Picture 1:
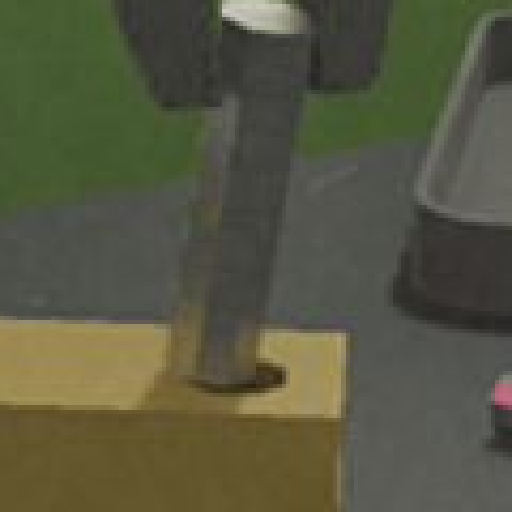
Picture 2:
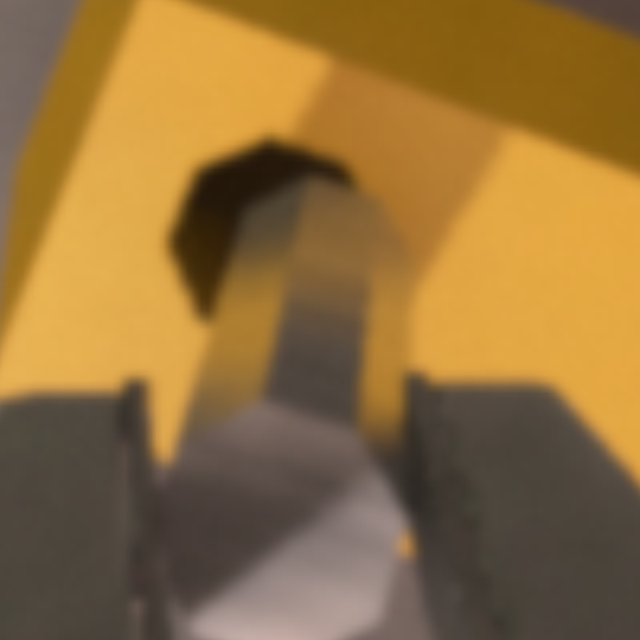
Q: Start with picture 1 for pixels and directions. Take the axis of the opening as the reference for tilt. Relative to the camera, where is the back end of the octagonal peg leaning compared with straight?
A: Toward the camera

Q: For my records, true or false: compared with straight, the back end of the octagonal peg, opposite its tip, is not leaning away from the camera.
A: True

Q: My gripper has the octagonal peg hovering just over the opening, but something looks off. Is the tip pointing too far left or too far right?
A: Too far left.

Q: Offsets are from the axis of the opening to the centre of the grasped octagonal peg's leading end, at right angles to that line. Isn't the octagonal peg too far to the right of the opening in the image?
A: No

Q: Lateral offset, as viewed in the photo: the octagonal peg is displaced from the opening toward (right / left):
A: Left
